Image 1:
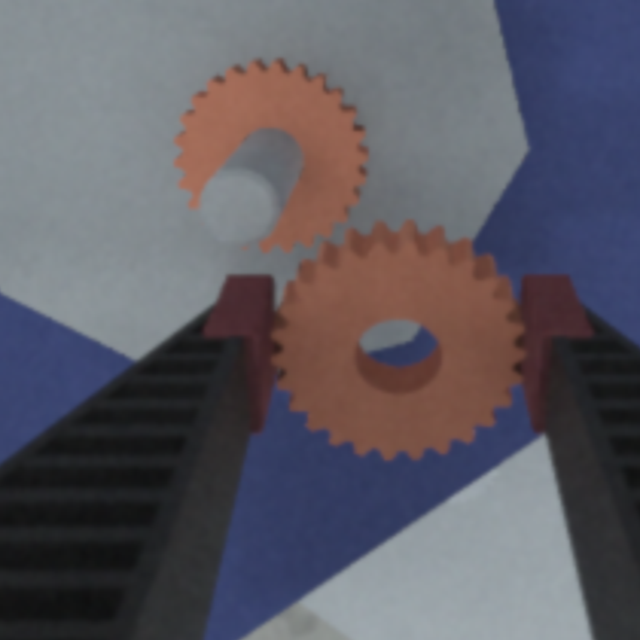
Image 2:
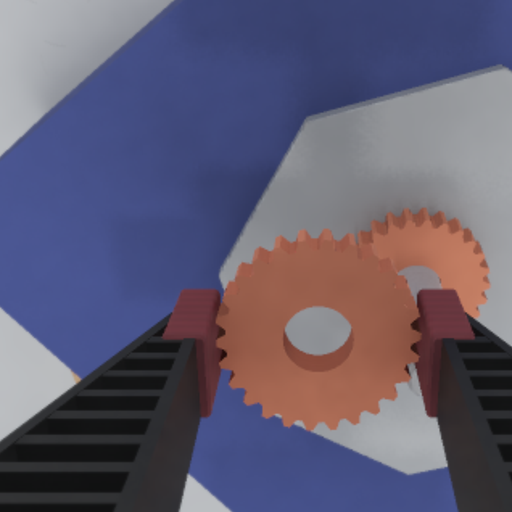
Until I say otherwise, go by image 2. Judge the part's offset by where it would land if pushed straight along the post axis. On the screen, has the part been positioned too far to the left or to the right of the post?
It has been positioned too far to the left.

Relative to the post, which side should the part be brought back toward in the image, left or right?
Right

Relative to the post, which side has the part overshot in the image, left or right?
Left

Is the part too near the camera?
Yes

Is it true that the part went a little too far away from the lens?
No

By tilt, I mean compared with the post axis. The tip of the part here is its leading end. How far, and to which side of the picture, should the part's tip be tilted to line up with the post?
2° to the right

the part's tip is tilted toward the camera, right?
no

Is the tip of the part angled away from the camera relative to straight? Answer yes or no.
yes
